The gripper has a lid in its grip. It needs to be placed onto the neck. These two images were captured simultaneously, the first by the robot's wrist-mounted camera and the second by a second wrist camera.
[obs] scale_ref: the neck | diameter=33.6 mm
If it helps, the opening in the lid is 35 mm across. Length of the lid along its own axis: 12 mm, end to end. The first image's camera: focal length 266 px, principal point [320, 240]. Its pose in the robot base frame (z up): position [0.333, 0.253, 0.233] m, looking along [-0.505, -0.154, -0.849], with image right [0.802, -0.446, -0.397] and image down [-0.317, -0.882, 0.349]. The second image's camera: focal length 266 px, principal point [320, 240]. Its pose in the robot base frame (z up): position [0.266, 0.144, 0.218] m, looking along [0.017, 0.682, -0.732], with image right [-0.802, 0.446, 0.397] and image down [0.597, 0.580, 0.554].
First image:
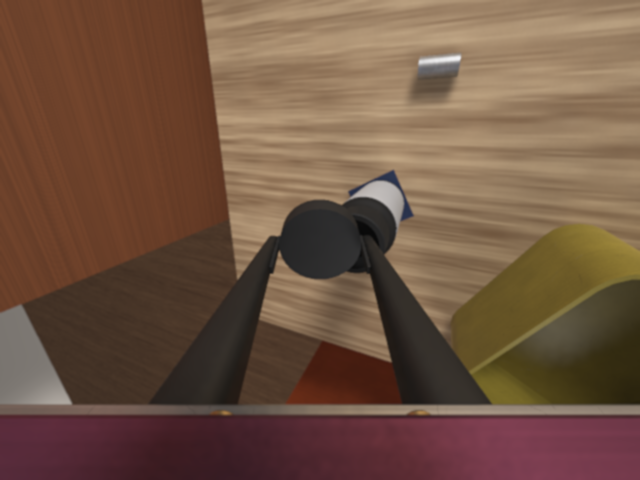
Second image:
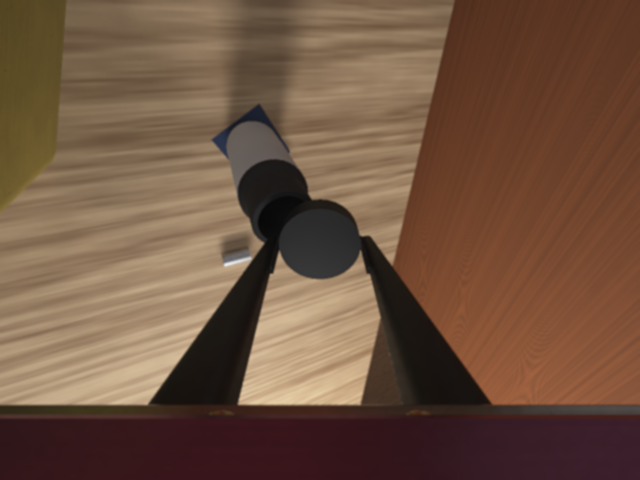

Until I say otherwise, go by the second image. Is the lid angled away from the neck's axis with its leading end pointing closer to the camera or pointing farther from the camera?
Farther
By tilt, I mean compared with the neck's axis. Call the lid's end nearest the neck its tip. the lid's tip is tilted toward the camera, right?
no
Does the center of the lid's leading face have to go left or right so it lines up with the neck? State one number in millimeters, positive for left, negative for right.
12.2
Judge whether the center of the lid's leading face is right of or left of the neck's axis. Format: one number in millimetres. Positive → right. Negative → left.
12.2
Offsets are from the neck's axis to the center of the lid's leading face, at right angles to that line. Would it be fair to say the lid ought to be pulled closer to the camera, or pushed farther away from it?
pulled
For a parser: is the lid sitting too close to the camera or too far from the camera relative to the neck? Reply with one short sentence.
It is too far from the camera.
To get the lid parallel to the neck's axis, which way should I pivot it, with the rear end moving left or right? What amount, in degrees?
Right, 15 deg
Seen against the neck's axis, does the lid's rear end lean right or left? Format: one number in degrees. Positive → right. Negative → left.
-15
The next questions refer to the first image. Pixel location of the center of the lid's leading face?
[319, 234]
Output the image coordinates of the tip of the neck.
[352, 244]
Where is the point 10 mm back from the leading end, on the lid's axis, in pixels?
[319, 244]
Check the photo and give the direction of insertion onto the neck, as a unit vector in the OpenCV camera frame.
[0.33, -0.32, 0.88]
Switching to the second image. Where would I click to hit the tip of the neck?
[285, 220]
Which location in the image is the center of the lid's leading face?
[320, 234]
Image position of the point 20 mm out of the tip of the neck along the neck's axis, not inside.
[296, 245]
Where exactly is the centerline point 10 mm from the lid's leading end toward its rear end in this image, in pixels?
[320, 244]
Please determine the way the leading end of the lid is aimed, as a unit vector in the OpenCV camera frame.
[0.00, -0.50, 0.87]
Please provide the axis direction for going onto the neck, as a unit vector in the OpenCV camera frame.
[-0.33, -0.60, 0.73]
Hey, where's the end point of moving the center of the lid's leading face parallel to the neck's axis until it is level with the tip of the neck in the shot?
[314, 225]
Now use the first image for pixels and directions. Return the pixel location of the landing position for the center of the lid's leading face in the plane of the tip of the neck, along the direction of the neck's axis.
[325, 229]
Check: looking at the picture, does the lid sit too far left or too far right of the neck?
Too far left
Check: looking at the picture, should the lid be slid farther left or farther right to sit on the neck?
Farther right
